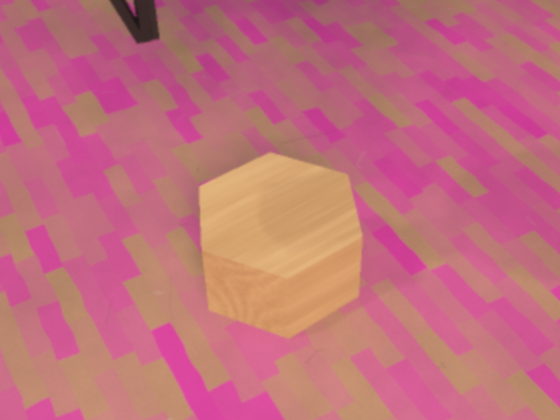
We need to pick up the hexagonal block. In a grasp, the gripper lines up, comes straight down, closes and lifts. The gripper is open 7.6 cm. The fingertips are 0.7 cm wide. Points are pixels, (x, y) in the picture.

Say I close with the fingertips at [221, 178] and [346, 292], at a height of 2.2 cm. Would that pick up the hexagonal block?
Yes.
